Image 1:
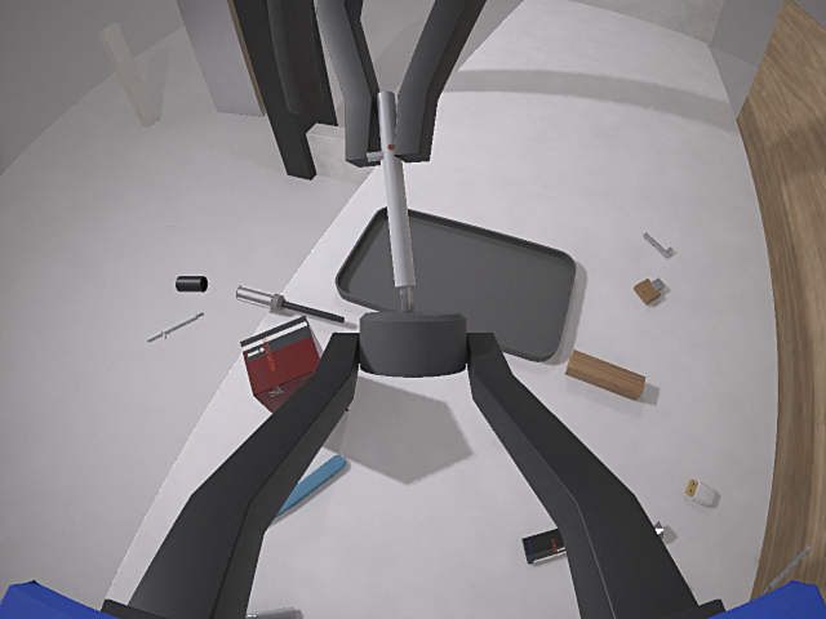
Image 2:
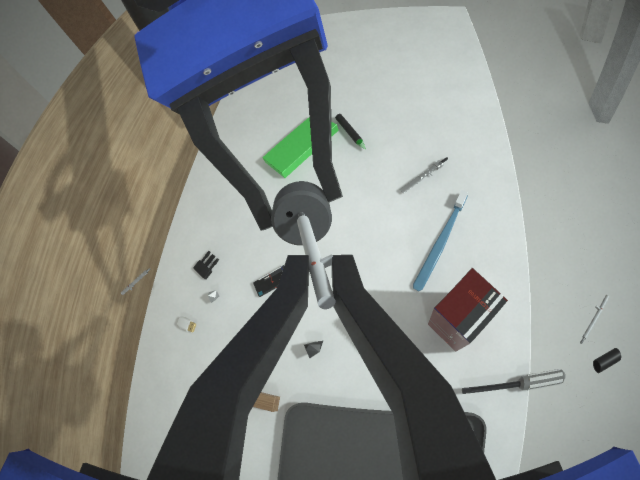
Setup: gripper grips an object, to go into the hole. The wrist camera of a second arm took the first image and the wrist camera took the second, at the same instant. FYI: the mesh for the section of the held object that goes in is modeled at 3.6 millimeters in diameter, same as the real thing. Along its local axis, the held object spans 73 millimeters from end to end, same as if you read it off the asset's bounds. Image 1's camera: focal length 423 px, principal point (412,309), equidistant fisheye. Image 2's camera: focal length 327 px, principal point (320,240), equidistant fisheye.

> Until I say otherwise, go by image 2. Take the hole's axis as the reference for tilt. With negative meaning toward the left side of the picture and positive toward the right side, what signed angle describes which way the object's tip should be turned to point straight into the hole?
+7°
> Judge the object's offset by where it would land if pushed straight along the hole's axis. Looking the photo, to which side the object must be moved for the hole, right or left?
Left
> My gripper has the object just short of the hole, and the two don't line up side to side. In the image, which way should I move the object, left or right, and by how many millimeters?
Left, 6.3 mm
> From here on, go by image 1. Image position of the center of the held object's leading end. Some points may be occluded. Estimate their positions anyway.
(408,312)
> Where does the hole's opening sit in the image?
(427,313)
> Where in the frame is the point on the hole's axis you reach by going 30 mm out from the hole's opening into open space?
(427,214)
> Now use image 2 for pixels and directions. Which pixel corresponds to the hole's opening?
(289,214)
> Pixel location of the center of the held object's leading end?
(301,214)
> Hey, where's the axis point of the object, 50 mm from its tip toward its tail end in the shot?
(315,265)
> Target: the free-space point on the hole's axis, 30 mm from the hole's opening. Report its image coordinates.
(287,241)
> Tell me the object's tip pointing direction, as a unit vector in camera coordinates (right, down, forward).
[-0.17, -0.48, 0.86]
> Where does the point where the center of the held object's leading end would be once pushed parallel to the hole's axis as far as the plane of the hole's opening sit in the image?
(301,214)
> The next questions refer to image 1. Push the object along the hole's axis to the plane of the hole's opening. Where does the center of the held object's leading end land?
(408,313)
